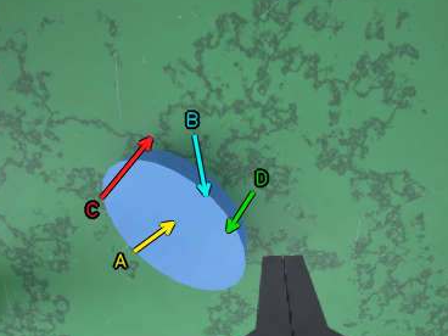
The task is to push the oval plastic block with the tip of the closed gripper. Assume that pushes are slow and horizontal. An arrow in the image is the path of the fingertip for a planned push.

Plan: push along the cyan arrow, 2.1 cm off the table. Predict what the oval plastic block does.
It slides, and turns clockwise by about 15° (seen from above).
